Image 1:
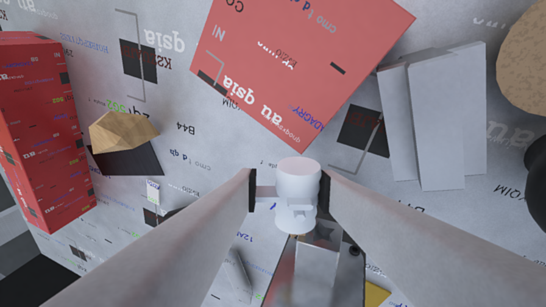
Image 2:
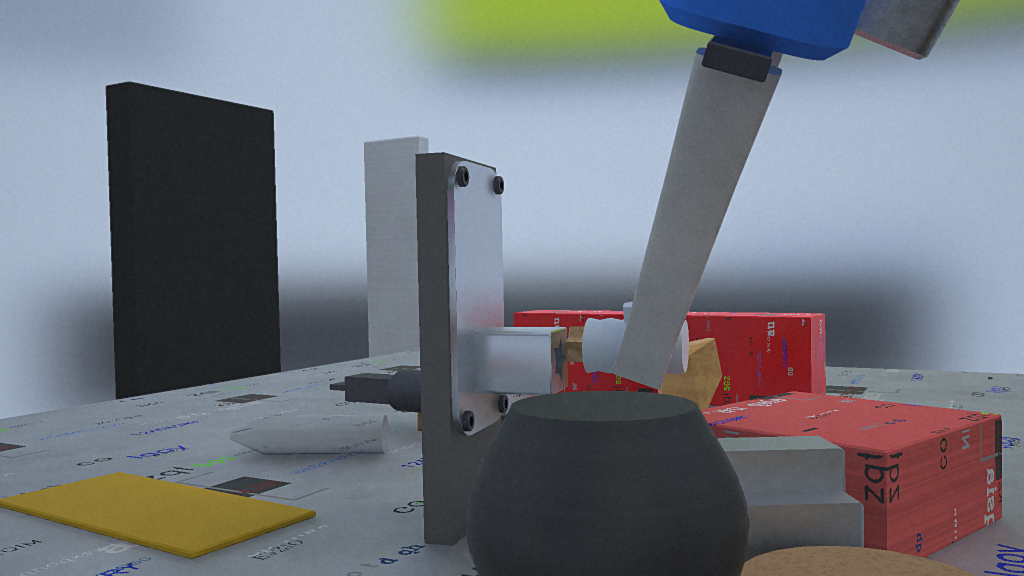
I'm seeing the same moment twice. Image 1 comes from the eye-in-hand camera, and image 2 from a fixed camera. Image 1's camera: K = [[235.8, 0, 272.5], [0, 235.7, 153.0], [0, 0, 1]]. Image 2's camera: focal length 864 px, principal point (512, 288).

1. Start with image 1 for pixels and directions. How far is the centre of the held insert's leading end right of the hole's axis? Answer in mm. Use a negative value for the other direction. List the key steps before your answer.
Tip at (294, 230), hole at (321, 232)
Gap along the axis ≈ 0.2 mm
Pushed straight in, it lands at (294, 230)
Its miss has a component of 26.7 px left
Scale that way ≈ 1.96 px/mm
Offset = 26.7 / 1.96 = 13.6 mm
=> -13.6
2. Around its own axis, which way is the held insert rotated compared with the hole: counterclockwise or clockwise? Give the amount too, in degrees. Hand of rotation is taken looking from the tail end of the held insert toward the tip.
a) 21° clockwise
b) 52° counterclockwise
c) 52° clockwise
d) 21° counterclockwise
d
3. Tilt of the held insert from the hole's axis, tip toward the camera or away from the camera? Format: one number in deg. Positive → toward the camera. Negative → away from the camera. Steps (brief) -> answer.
If it were straight, the held insert would be seen about 45° from end-on
It's seen about 45° from end-on
Its tail end leans 45 - 45 = 0°
=> 0
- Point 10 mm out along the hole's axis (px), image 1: (323, 217)
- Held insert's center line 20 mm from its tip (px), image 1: (296, 199)
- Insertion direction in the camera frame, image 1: [-0.01, 0.89, 0.46]
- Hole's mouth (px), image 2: (559, 360)
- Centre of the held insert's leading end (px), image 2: (569, 345)
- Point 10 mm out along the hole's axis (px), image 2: (589, 360)
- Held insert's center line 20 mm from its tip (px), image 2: (627, 345)
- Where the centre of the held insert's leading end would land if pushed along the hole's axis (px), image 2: (569, 345)
